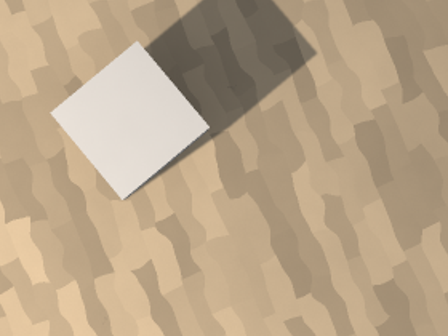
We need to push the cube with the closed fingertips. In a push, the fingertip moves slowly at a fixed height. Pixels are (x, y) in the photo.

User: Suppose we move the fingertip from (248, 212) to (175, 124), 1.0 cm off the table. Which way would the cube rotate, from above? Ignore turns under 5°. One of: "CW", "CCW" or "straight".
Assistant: CCW
